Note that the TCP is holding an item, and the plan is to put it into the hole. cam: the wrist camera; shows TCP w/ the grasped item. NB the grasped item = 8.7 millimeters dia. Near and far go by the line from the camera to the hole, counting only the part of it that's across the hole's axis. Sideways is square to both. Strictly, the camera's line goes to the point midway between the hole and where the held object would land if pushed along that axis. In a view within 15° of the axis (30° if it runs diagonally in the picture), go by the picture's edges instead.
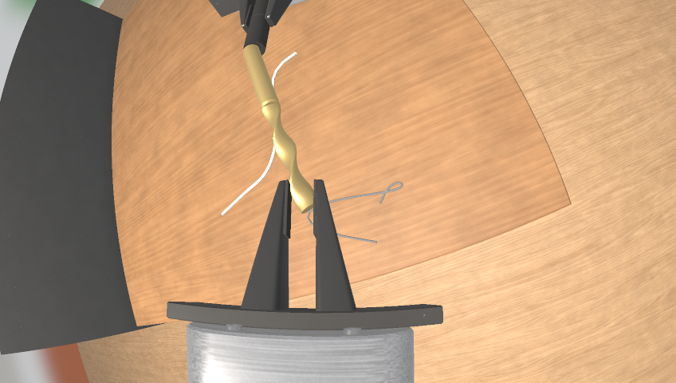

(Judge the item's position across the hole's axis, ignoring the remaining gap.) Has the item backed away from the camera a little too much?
No

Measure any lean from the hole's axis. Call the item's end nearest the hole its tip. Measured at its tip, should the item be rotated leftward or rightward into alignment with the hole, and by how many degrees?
Rightward, 19.8°

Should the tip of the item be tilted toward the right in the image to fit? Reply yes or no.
yes

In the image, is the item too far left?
Yes
